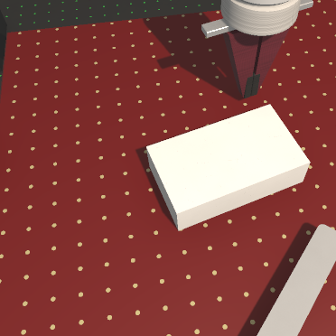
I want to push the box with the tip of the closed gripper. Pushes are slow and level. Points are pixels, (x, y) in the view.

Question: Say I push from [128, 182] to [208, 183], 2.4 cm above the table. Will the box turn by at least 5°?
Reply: Yes.
